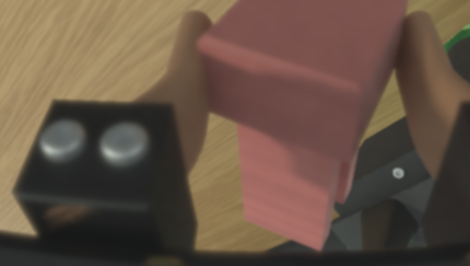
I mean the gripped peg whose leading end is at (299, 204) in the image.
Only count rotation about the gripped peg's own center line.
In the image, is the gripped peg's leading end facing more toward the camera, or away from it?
Away
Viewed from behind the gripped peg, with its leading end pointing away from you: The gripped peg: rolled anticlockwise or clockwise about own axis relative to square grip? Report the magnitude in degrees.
Clockwise, 26°
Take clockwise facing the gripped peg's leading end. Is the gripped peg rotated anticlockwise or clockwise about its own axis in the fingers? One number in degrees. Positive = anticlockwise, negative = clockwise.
26
